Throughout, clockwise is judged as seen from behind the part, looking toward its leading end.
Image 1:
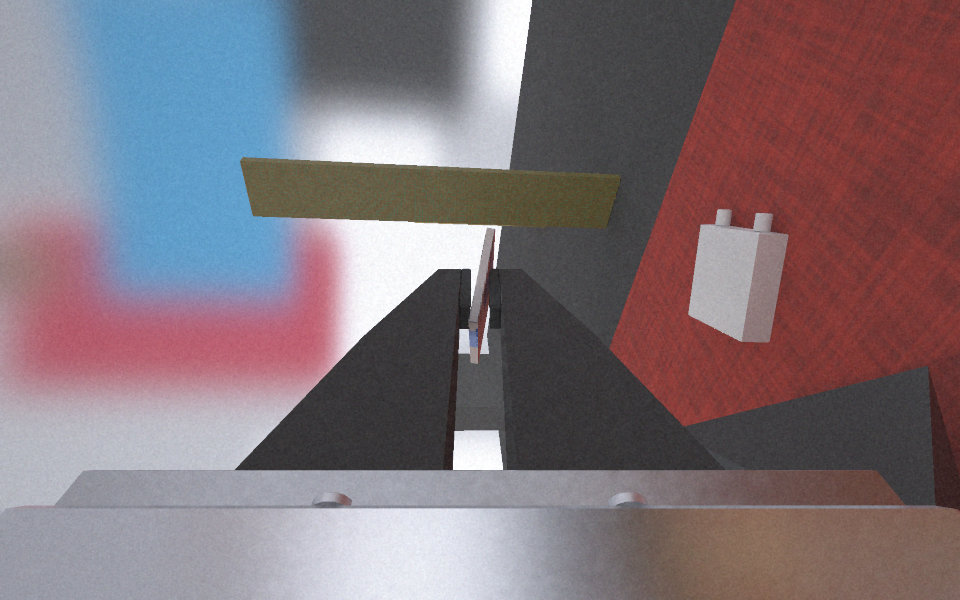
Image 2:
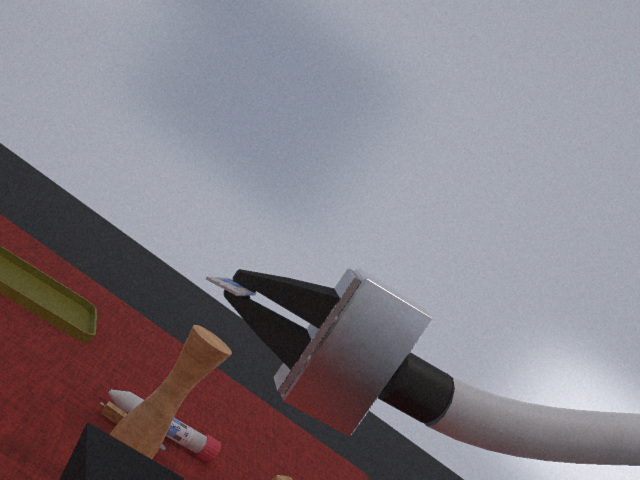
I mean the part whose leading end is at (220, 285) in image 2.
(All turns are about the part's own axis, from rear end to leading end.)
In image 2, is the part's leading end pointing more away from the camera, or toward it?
toward

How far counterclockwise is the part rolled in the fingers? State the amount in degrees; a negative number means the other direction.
-10

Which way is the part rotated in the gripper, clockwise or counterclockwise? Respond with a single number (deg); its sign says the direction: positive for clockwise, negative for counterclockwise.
+10
